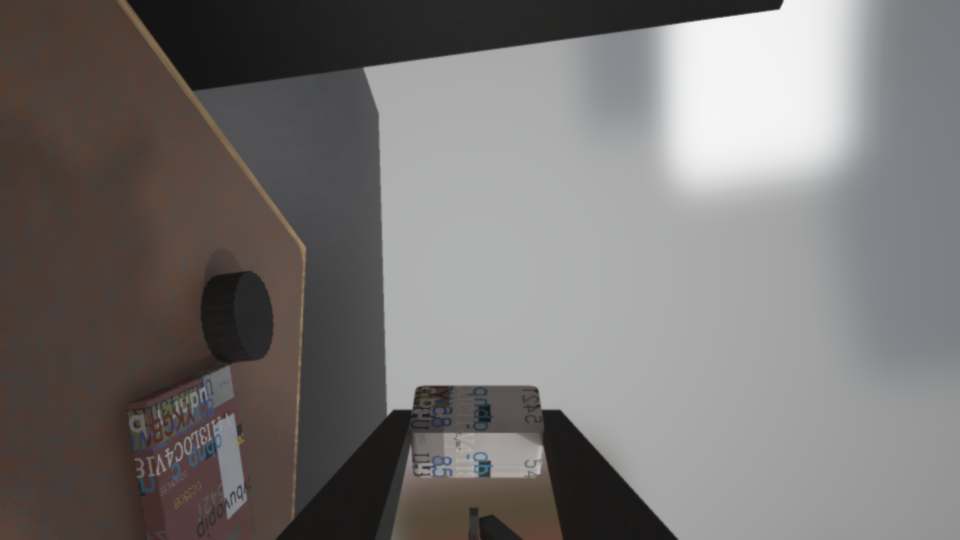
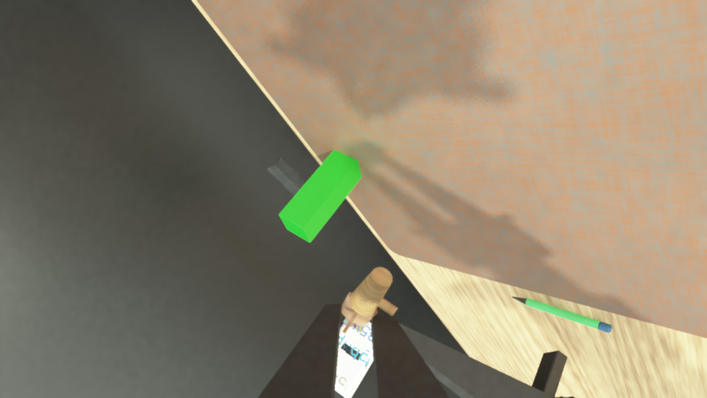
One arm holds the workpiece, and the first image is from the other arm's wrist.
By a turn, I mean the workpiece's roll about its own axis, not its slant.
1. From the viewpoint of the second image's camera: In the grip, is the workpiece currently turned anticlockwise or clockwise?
clockwise

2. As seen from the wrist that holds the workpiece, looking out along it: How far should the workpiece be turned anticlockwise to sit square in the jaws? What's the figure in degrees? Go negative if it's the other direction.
31

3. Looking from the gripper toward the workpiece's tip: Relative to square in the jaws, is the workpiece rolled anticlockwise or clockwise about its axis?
clockwise

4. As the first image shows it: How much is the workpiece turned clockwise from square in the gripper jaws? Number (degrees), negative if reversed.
-31
